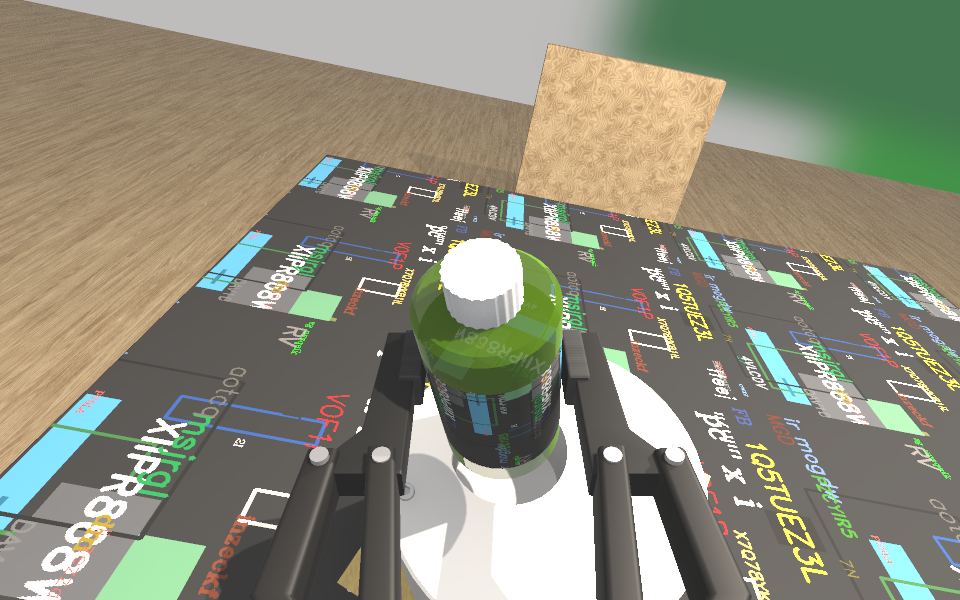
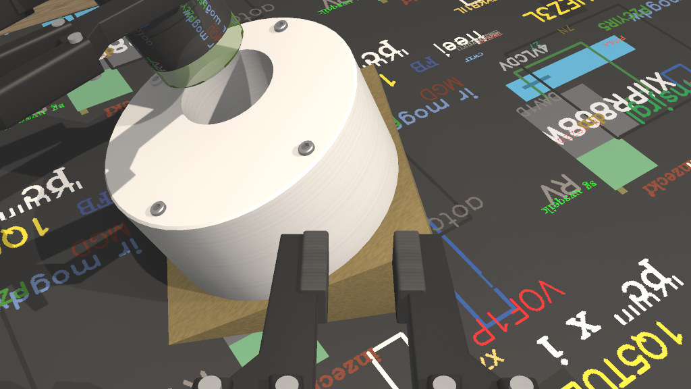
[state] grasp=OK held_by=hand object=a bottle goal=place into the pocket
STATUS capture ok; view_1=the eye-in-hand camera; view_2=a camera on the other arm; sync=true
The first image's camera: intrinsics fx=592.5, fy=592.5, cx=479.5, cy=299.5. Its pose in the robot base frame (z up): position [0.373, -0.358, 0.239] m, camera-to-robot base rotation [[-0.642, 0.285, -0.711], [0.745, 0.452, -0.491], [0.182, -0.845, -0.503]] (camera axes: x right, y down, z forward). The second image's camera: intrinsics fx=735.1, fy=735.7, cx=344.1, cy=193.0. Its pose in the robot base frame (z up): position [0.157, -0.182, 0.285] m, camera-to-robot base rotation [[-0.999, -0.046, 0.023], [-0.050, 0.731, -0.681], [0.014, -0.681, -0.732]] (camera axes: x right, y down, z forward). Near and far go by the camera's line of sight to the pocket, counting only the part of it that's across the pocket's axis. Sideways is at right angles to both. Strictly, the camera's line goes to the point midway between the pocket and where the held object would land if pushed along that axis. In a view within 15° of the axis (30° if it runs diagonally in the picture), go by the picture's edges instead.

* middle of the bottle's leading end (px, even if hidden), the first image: (502, 426)
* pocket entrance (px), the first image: (508, 447)
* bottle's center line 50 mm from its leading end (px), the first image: (492, 352)
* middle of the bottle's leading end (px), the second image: (204, 56)
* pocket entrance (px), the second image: (226, 85)
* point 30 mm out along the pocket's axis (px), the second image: (192, 35)
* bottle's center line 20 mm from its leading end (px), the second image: (177, 21)
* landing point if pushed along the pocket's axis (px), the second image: (223, 83)
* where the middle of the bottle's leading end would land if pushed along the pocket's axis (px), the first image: (501, 447)
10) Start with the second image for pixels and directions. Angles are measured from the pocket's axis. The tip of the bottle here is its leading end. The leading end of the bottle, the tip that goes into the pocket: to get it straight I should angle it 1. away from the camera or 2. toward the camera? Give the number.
1
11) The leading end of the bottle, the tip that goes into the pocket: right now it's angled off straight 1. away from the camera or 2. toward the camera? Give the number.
2
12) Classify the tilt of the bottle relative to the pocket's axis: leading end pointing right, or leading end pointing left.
right
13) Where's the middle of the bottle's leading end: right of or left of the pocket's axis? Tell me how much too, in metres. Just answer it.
left, 0.0008 m
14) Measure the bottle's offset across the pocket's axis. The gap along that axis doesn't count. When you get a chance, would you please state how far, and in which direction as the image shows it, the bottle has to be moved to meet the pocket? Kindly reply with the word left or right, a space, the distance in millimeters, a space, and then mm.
right 0.8 mm
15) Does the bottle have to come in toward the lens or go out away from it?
in
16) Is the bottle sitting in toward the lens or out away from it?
out
